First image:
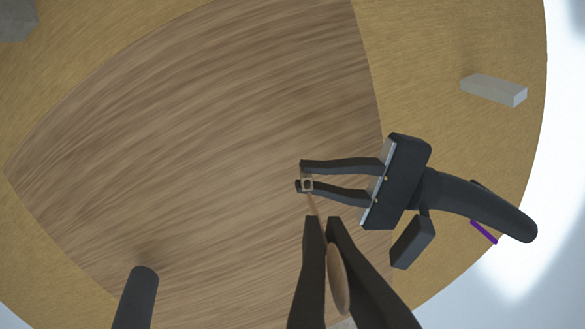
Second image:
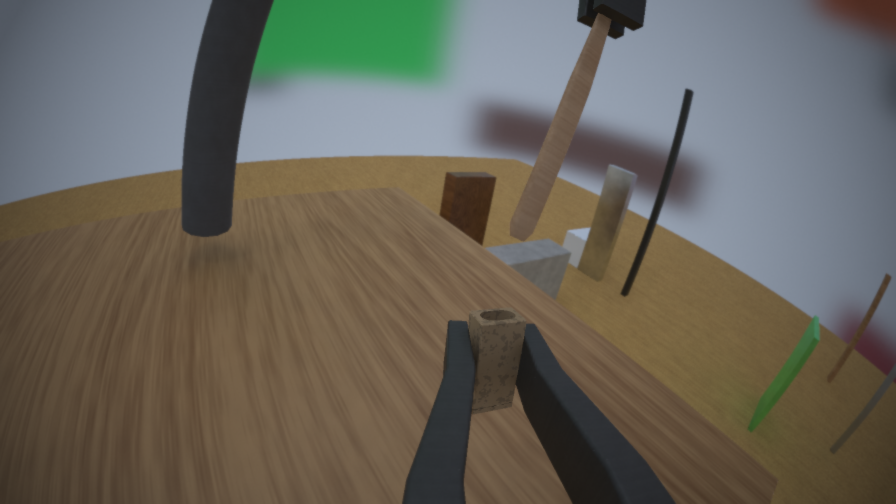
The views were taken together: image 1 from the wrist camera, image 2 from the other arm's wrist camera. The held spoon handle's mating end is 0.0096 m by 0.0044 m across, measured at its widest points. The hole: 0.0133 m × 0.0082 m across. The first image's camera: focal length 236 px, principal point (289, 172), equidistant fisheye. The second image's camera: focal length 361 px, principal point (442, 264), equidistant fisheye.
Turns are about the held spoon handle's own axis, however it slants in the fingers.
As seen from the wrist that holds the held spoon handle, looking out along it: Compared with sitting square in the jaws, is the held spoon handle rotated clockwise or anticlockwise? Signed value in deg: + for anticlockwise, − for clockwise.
9.3
